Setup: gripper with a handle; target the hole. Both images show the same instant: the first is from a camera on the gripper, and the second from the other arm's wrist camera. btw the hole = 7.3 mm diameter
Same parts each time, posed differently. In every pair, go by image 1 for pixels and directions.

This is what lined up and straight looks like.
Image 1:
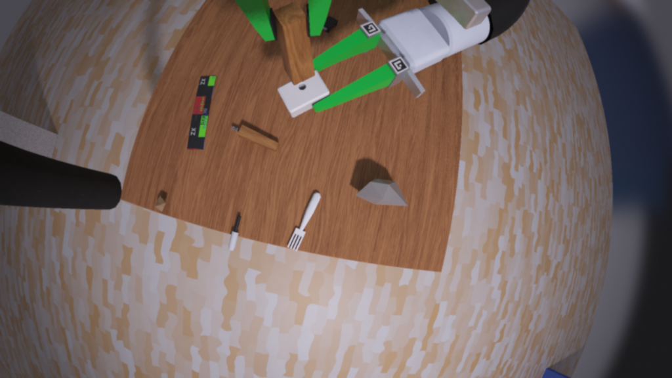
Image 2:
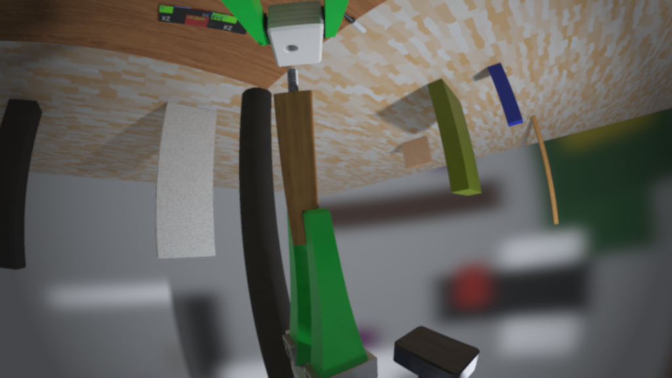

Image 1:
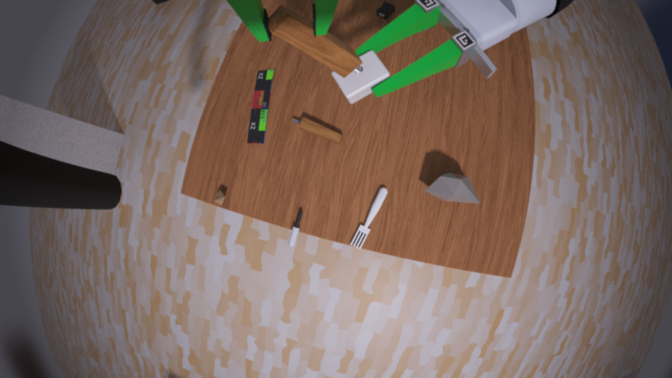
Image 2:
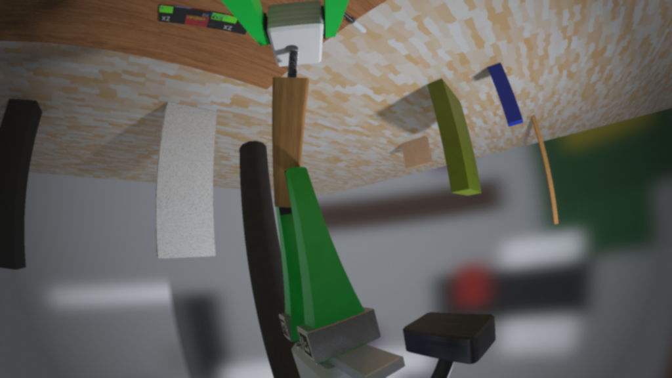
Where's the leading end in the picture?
(358, 70)

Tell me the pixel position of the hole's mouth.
(358, 68)

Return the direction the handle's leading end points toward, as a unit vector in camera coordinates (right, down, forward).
[0.55, -0.06, 0.83]
